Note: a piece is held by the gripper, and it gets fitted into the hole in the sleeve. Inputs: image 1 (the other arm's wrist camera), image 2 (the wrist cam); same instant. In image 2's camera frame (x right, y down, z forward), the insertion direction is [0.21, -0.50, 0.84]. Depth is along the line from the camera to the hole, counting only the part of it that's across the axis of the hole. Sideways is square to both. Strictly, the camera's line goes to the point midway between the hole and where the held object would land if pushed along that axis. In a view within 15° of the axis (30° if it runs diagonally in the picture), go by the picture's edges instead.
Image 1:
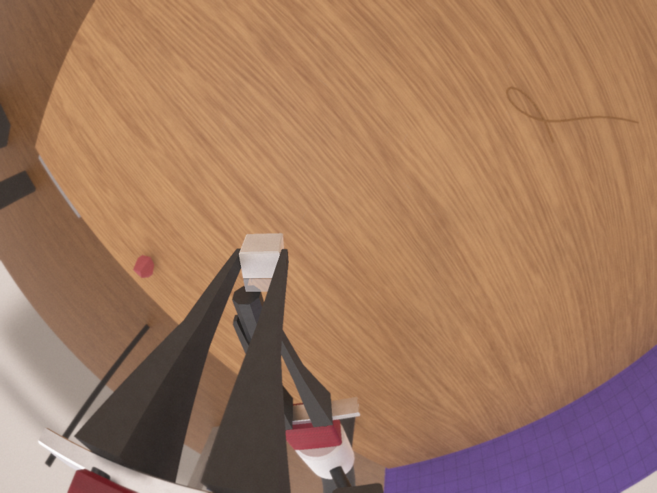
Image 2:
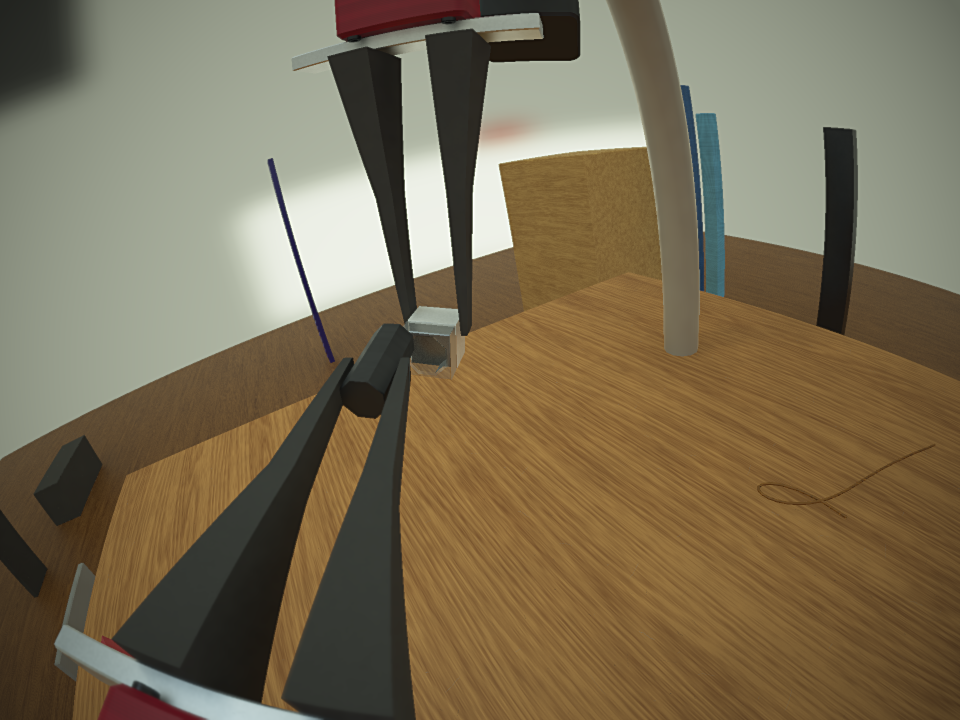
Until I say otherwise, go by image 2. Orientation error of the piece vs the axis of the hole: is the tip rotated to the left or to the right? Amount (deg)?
Left, 6 deg
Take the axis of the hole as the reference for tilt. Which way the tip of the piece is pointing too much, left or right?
It points too much to the left.
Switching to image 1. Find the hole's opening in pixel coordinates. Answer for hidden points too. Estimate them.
[266, 280]
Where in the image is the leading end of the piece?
[246, 294]
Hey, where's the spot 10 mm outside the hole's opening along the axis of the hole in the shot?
[268, 295]
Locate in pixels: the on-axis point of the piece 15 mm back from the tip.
[252, 313]
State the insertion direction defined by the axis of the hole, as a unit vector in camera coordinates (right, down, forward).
[0.00, -0.87, -0.50]
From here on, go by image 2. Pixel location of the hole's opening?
[425, 355]
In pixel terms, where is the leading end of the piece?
[394, 340]
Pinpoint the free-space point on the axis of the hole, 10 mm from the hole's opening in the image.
[417, 369]
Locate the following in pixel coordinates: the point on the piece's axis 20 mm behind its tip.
[377, 371]
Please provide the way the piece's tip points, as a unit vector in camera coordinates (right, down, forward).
[0.13, -0.56, 0.82]
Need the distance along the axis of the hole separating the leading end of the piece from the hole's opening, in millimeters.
3.6 mm
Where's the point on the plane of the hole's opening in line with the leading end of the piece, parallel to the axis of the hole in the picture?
[397, 336]
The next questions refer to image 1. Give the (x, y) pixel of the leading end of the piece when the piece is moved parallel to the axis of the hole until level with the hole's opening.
[245, 289]
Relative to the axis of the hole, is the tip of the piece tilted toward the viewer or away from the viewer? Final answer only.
Toward
